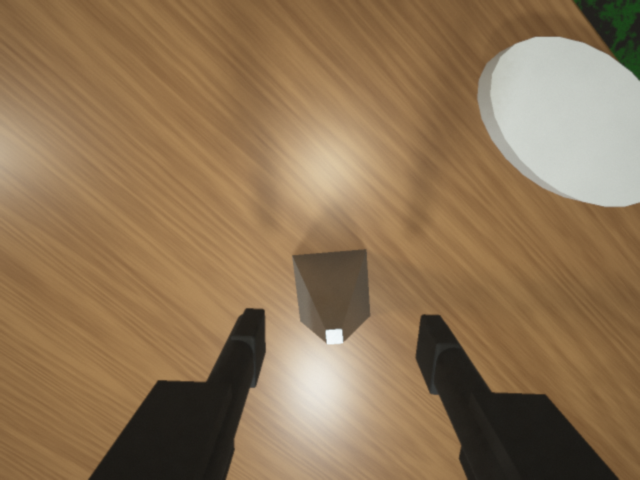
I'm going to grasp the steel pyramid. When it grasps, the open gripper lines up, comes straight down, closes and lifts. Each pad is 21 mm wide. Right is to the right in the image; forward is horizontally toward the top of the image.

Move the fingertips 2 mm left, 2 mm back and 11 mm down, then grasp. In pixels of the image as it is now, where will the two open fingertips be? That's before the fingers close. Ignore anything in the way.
(265, 322) and (406, 327)

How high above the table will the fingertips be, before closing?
38 mm

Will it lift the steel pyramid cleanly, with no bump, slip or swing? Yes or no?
Yes

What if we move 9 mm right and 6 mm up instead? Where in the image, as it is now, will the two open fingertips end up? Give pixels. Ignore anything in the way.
(283, 338) and (440, 344)

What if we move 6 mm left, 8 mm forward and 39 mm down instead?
(265, 281) and (388, 285)

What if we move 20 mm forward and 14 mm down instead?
(268, 278) and (413, 283)

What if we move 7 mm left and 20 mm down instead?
(259, 310) and (394, 315)
